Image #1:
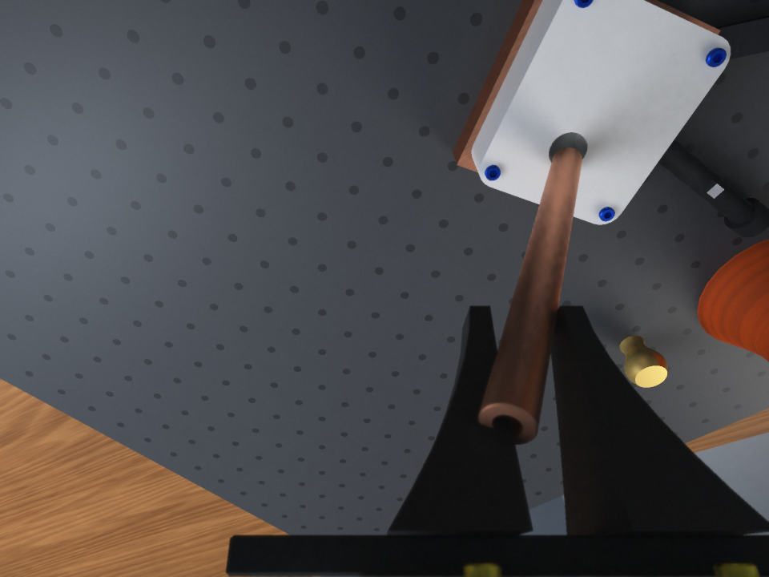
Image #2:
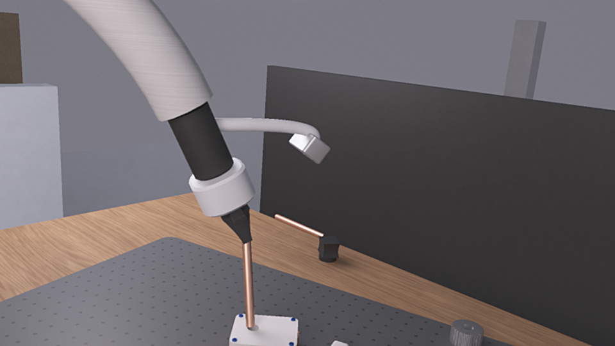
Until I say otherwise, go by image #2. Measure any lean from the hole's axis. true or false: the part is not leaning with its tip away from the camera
true
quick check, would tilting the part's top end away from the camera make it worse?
yes
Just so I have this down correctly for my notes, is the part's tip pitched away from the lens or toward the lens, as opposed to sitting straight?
Toward
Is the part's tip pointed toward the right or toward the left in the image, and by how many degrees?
Toward the right, 6°
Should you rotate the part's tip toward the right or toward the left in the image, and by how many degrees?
Toward the left, 6°
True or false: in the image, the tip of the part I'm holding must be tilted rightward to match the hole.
False
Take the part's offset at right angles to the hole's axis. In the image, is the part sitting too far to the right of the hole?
No
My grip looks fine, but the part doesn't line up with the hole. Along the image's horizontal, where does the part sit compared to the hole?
To the left of it.
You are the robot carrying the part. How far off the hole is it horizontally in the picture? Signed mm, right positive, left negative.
-3 mm
